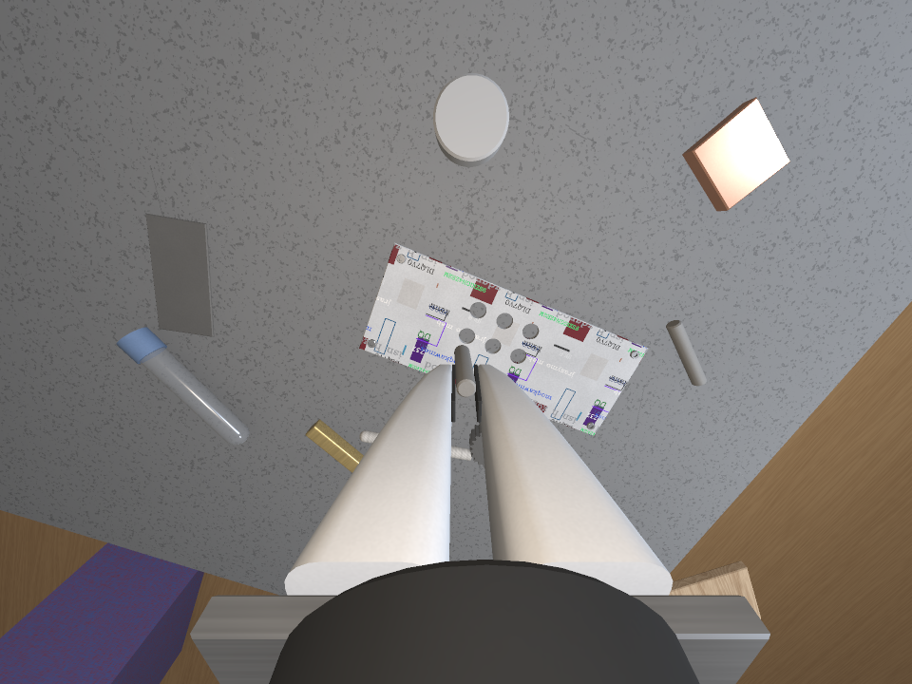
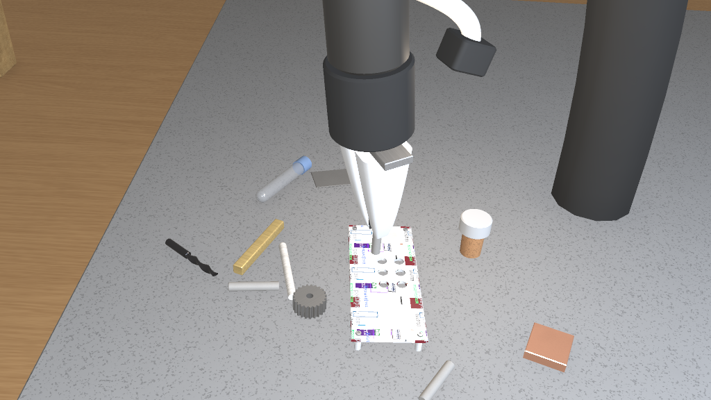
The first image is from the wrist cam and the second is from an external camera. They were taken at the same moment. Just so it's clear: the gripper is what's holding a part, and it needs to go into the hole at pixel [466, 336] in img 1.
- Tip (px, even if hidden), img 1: (461, 351)
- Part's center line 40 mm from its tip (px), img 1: (466, 388)
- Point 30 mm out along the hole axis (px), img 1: (468, 357)
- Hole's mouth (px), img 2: (381, 260)
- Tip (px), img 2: (375, 252)
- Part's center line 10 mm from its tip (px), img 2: (376, 243)
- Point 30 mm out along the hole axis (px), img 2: (384, 232)
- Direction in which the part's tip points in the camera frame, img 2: [-0.06, 0.80, 0.59]
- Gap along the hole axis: 8.5 mm
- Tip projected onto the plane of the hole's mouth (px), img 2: (374, 260)
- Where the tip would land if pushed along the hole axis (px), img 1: (461, 346)

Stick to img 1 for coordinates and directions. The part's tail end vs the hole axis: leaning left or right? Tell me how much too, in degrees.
Right, 2 degrees

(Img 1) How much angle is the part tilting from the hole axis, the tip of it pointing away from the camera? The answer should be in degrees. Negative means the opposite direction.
0

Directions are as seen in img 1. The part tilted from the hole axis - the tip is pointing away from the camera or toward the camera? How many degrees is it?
0 degrees

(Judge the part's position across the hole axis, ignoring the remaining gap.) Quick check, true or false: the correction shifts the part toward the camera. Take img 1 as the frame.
True

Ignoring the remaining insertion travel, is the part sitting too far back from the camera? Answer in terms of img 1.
Yes.

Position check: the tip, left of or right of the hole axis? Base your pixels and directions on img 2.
Left

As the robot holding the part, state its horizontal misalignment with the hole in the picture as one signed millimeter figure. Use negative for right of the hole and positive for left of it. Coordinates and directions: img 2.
+6.0 mm
